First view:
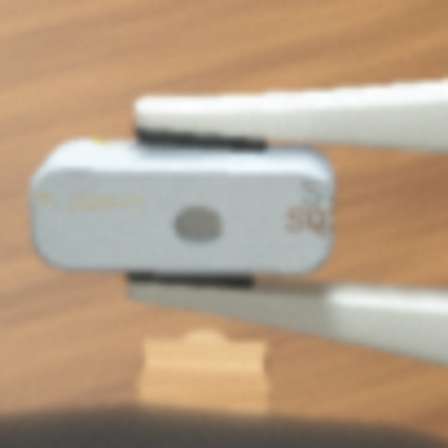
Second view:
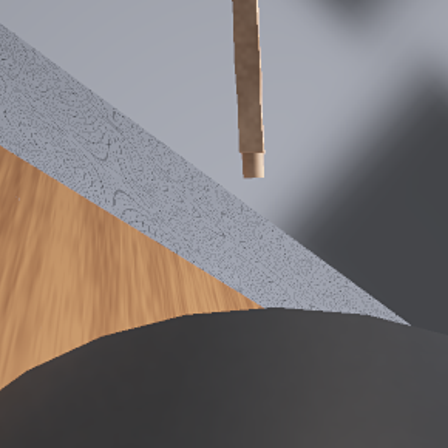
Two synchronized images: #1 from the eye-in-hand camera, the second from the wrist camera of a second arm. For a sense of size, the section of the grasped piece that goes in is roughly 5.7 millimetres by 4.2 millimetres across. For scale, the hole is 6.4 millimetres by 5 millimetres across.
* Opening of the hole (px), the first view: (198, 225)
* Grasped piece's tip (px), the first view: (205, 348)
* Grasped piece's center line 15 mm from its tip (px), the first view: (203, 389)
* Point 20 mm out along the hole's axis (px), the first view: (185, 260)
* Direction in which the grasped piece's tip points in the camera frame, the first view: [-0.03, -0.38, 0.93]
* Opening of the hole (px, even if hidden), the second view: (293, 326)
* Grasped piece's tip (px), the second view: (253, 177)
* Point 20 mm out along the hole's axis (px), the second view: (292, 234)
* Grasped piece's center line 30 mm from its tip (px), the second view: (246, 13)
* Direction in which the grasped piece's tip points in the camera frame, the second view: [0.02, 0.97, 0.26]
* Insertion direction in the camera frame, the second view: [0.02, 0.98, 0.19]
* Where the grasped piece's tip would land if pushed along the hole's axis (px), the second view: (258, 330)
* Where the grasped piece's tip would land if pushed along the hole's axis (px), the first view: (223, 282)
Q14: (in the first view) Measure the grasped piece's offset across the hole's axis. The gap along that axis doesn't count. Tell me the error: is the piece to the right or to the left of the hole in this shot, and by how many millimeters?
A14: To the right, 3.2 millimeters
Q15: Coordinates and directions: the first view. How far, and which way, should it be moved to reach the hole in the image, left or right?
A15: 3.2 mm left
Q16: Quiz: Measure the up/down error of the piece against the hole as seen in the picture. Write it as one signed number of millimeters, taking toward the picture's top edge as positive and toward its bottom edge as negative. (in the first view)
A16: -7.7 mm
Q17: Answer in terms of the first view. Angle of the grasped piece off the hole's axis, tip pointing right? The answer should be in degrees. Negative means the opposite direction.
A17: -4
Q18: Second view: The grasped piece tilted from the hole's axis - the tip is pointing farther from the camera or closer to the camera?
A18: Farther
